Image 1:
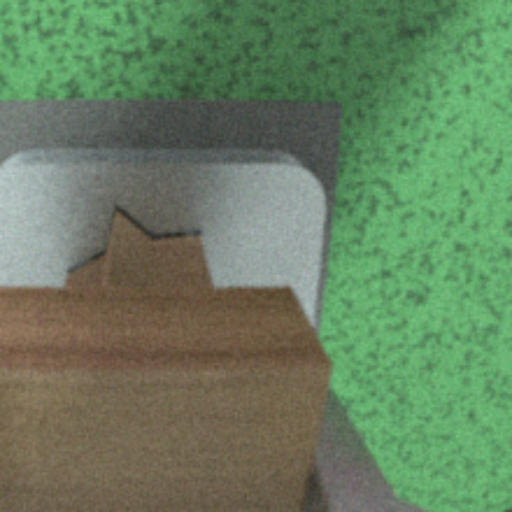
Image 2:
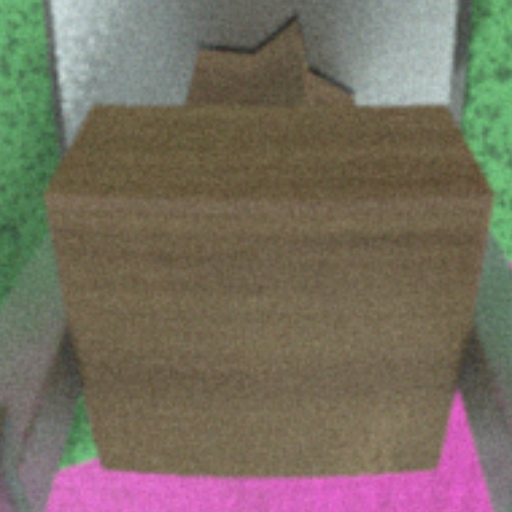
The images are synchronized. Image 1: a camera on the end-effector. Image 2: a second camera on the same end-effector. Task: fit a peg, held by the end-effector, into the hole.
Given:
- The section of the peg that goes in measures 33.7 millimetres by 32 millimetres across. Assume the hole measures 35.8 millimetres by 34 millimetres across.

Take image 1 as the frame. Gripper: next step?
It's lined up and straight, so guide it straight in.
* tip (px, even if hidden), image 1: (139, 273)
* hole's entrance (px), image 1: (140, 271)
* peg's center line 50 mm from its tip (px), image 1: (139, 392)
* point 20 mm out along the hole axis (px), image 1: (140, 309)
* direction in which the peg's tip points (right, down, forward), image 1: [0.00, -0.27, 0.96]
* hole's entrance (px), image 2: (268, 92)
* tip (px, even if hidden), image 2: (269, 94)
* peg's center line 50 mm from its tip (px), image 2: (269, 229)
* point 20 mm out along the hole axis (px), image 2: (268, 134)
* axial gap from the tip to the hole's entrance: 1.2 mm
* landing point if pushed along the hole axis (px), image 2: (269, 92)
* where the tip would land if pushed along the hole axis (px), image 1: (139, 271)
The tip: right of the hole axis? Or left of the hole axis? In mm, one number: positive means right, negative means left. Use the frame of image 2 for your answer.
0.1
